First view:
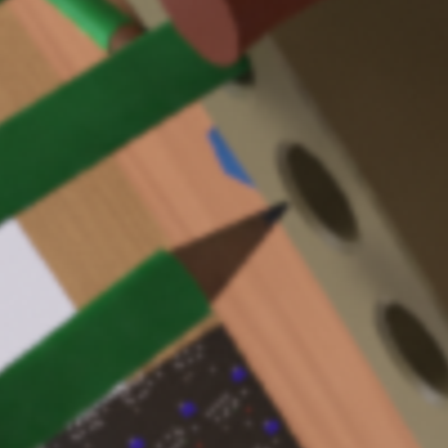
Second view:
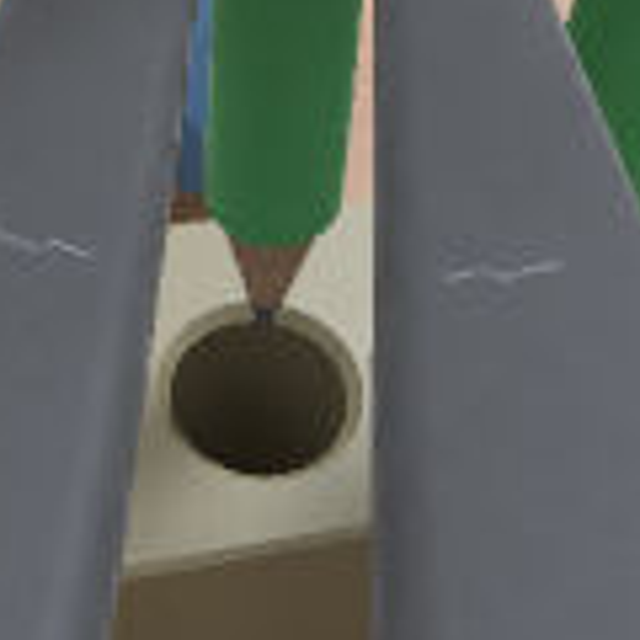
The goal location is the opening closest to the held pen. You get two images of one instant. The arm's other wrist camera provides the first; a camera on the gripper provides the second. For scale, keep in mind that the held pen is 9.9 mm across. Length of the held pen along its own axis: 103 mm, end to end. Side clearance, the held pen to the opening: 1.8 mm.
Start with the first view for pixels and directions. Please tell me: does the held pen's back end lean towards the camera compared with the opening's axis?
No
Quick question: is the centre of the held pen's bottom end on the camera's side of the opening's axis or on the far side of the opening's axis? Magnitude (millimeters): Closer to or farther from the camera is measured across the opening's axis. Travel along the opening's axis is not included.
4.5 mm to the far side
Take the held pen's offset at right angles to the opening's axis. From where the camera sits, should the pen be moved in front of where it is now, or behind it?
in front
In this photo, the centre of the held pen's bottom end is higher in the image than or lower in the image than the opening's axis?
Higher
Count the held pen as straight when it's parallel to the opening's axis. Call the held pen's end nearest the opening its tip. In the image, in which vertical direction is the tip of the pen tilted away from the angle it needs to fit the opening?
Up
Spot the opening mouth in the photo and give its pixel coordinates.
(316, 198)
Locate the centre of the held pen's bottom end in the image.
(287, 203)
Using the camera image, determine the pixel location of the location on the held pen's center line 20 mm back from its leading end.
(157, 303)
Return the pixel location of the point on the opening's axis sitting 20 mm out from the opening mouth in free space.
(179, 289)
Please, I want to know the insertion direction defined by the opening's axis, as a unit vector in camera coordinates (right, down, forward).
[0.82, -0.56, 0.07]
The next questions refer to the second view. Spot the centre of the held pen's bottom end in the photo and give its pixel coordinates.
(264, 323)
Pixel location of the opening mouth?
(260, 389)
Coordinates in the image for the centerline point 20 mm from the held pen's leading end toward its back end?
(276, 154)
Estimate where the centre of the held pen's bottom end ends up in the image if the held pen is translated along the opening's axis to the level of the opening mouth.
(261, 335)
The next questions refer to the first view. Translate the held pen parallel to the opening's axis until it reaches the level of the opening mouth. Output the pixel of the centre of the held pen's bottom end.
(298, 196)
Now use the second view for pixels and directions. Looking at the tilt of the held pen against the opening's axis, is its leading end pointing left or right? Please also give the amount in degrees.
5° right
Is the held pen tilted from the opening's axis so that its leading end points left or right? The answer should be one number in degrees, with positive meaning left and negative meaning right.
-5
